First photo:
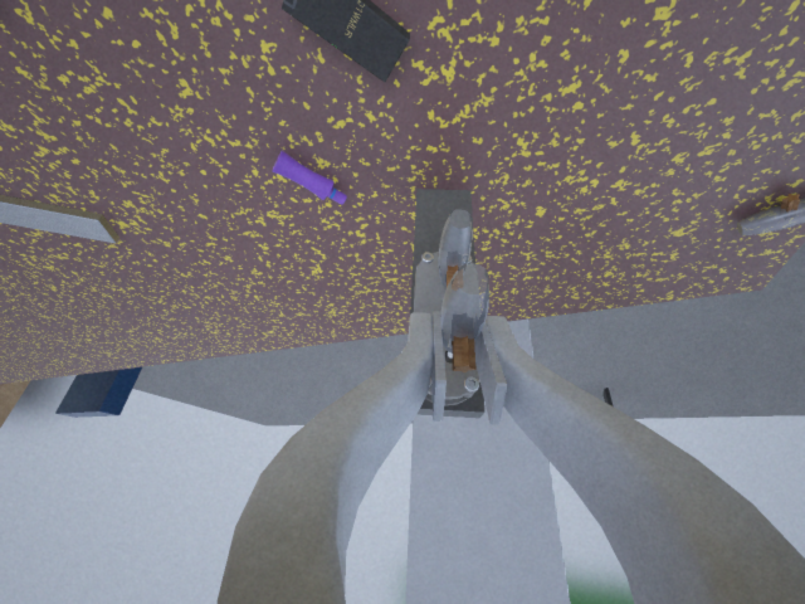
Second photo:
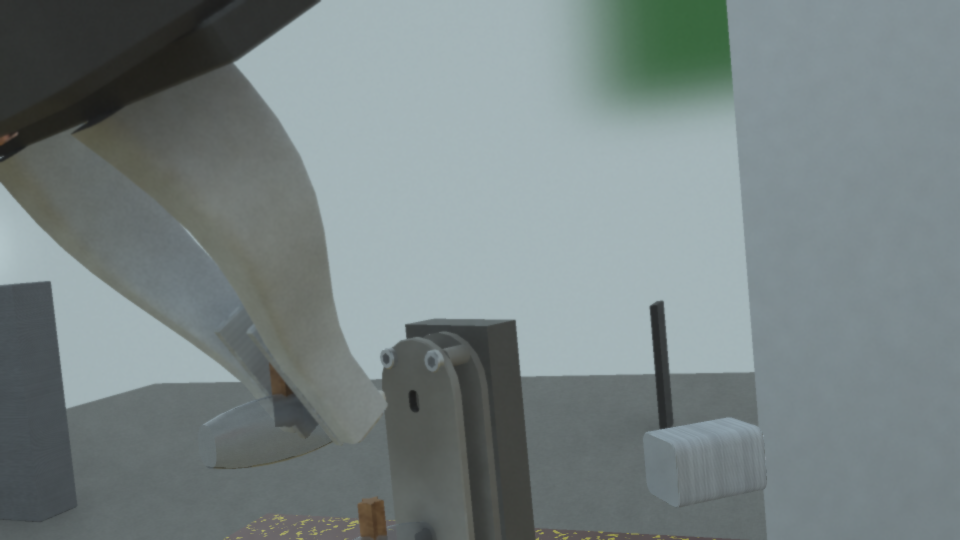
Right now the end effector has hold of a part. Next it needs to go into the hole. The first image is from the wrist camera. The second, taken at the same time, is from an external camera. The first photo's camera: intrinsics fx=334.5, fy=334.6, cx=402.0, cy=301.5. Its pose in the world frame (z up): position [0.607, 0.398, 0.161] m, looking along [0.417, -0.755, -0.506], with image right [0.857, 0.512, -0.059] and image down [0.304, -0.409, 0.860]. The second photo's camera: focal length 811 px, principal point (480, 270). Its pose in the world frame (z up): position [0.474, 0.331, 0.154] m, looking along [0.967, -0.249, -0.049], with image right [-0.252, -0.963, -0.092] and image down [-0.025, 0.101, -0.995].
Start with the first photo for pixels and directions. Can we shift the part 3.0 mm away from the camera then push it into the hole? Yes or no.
Yes. It's already straight, so go ahead.
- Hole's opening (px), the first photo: (450, 355)
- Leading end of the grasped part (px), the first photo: (451, 351)
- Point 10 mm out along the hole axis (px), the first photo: (453, 345)
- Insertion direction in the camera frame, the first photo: [0.02, 0.51, 0.86]
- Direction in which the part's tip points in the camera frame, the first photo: [0.02, 0.50, 0.87]
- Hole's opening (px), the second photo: (414, 401)
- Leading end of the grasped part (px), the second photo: (381, 399)
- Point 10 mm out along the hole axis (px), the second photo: (385, 409)
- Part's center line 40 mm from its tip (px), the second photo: (240, 437)
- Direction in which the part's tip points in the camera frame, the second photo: [0.69, -0.09, 0.72]
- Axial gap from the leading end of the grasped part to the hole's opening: 11.3 mm
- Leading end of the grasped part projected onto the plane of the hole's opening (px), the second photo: (415, 390)
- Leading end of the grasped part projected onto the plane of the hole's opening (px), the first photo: (448, 362)
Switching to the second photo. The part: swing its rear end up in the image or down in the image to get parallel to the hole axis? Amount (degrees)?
0°
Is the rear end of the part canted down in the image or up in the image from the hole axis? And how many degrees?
0°
